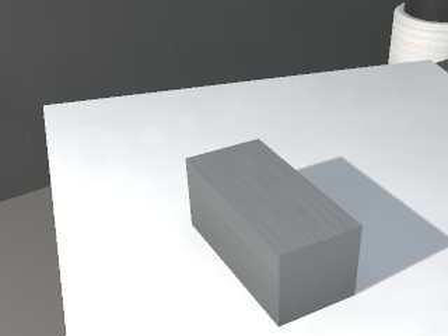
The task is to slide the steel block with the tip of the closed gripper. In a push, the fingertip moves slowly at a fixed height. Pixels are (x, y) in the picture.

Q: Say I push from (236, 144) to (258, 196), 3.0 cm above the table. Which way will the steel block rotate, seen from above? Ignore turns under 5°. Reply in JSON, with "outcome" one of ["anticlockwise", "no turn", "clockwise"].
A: {"outcome": "no turn"}
